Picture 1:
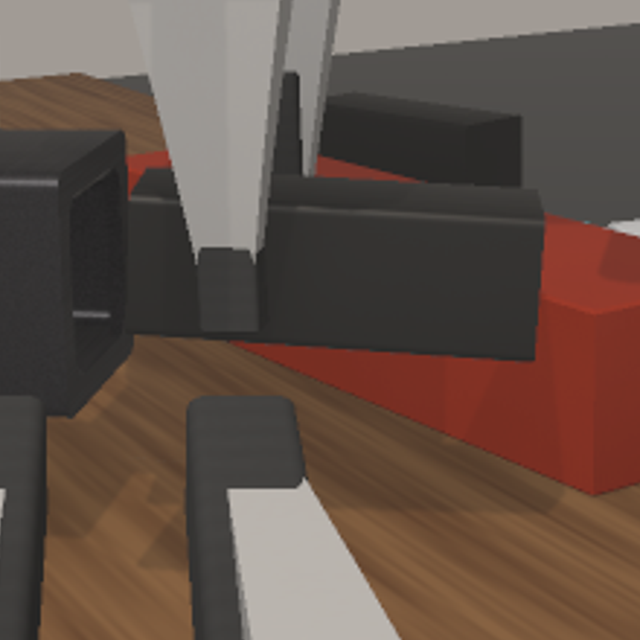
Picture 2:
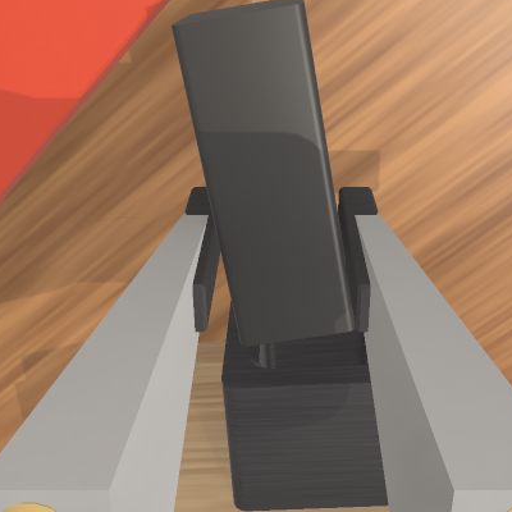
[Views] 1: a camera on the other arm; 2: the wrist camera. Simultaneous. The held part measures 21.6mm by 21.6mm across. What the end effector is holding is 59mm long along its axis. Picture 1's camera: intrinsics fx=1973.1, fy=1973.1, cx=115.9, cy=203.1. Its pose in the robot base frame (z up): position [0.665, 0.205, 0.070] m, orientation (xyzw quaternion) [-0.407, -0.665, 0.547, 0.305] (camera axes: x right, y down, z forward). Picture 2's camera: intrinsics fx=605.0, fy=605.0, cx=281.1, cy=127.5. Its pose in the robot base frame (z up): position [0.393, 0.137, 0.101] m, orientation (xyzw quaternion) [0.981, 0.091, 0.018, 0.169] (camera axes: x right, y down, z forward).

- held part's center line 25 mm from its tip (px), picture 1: [302, 259]
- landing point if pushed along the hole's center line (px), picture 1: [105, 247]

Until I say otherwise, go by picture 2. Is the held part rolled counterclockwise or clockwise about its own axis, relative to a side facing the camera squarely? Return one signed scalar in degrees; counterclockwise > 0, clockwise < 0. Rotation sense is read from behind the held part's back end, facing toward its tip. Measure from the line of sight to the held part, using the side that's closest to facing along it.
-5
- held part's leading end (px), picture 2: [297, 306]

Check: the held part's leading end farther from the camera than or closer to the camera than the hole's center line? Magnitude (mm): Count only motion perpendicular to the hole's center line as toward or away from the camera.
2.4 mm closer

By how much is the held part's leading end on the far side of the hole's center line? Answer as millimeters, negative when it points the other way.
-2.4
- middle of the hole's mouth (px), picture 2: [316, 319]

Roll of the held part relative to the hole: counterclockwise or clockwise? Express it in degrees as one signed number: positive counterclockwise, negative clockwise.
0
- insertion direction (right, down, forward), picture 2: [0.05, 0.94, 0.34]
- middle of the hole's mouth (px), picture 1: [98, 268]
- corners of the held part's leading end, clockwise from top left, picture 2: [247, 286], [345, 271], [356, 330], [239, 347]
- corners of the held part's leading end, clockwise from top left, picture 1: [148, 164], [144, 298], [124, 337], [129, 194]
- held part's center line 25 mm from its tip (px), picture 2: [275, 191]
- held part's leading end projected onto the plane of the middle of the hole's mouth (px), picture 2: [297, 327]
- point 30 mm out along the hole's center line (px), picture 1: [295, 274]

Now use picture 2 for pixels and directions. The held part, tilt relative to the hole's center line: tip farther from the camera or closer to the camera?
closer

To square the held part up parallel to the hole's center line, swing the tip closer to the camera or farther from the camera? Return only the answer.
farther
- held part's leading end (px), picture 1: [137, 248]

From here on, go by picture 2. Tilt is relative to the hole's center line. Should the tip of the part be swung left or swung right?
It should be swung left.

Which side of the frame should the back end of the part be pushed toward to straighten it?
Right
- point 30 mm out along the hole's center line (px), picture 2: [312, 187]

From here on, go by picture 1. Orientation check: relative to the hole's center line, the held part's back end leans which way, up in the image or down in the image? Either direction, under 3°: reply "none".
none

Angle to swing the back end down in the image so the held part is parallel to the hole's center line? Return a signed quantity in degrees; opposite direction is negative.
-2
